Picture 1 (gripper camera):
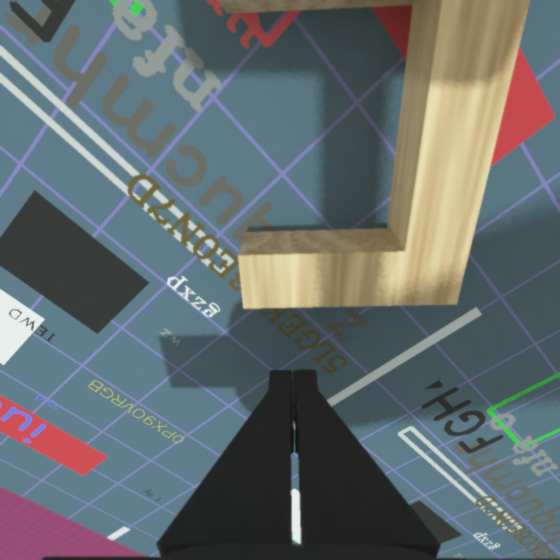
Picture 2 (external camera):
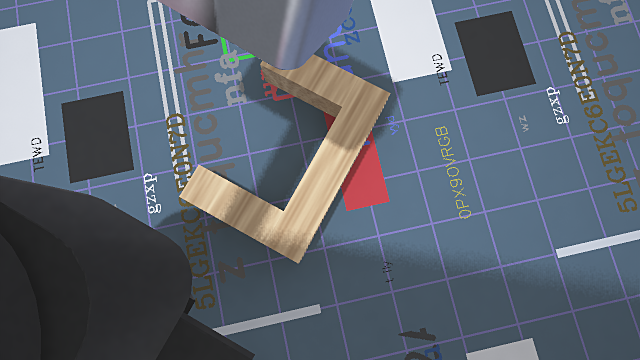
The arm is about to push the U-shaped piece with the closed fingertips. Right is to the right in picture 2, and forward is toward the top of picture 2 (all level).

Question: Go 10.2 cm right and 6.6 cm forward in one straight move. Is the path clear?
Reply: No
